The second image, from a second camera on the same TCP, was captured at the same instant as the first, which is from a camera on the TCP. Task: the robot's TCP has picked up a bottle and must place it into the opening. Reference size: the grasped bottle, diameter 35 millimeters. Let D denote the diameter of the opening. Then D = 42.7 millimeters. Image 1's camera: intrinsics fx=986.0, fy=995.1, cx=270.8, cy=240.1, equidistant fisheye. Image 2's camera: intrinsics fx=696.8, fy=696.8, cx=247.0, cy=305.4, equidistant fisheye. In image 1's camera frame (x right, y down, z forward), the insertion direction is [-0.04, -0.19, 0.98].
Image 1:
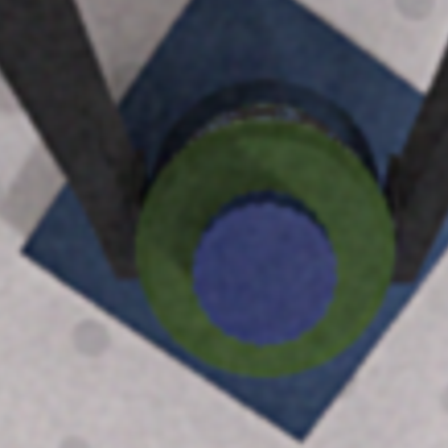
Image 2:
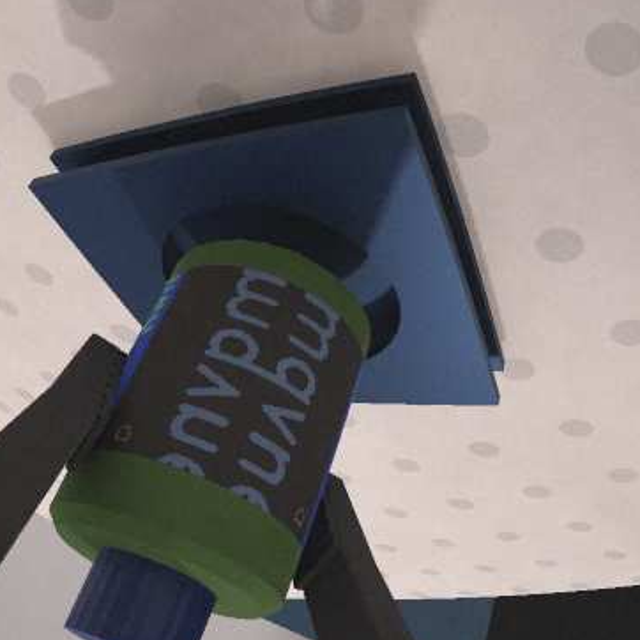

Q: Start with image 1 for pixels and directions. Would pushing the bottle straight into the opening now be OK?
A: Yes. It's lined up and straight, so push it straight in.
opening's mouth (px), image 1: [265, 197]
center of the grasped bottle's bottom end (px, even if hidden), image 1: [265, 200]
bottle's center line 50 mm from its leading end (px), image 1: [265, 256]
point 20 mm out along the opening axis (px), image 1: [269, 214]
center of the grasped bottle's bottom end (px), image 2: [272, 305]
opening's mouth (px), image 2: [277, 295]
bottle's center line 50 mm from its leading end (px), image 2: [155, 581]
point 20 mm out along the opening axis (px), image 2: [240, 394]
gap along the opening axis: 0.002 m
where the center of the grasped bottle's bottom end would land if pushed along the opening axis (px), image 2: [276, 296]
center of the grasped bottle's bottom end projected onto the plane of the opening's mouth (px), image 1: [265, 199]
